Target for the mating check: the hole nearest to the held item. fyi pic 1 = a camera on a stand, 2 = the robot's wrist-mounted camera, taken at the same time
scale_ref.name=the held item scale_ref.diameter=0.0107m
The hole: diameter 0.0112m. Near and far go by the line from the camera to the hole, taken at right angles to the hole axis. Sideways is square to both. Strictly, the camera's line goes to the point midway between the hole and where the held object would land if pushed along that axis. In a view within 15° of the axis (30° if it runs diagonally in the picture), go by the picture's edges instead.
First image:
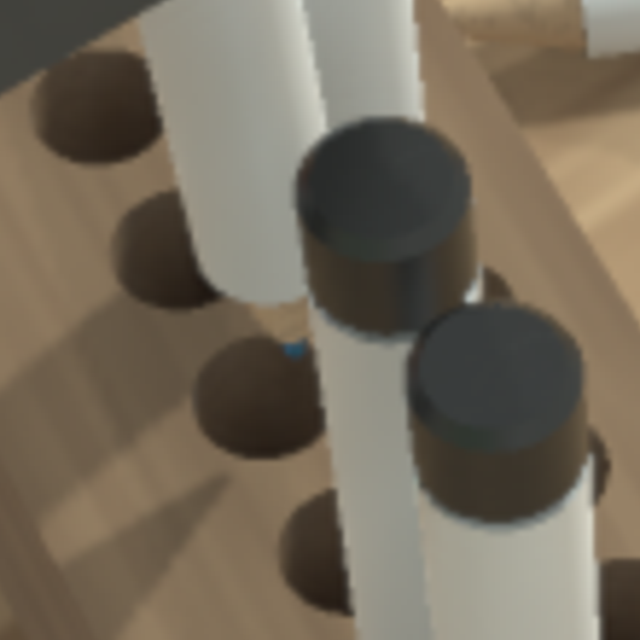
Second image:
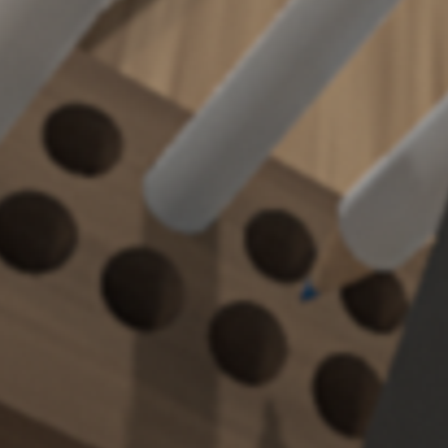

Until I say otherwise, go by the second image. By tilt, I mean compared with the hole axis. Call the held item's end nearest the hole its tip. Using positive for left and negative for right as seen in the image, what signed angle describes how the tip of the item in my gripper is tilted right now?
3°

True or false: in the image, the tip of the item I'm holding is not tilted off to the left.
False

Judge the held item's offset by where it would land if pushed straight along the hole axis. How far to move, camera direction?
2.9 mm toward the camera.

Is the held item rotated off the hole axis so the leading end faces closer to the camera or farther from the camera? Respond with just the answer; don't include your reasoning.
farther

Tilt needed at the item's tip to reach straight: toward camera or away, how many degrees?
Toward, 2°
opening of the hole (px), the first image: (266,396)
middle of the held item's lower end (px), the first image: (296,351)
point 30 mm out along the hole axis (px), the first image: (228,168)
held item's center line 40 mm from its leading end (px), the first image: (229,52)
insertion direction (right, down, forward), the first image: [-0.02, 0.48, 0.87]
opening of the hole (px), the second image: (248,342)
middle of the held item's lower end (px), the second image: (303,298)
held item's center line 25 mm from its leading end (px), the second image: (418,186)
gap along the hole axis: 8.0 mm
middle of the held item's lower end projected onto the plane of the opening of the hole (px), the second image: (269,335)
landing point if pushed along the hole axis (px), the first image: (305,408)

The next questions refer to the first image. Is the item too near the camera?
Yes

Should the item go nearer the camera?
No
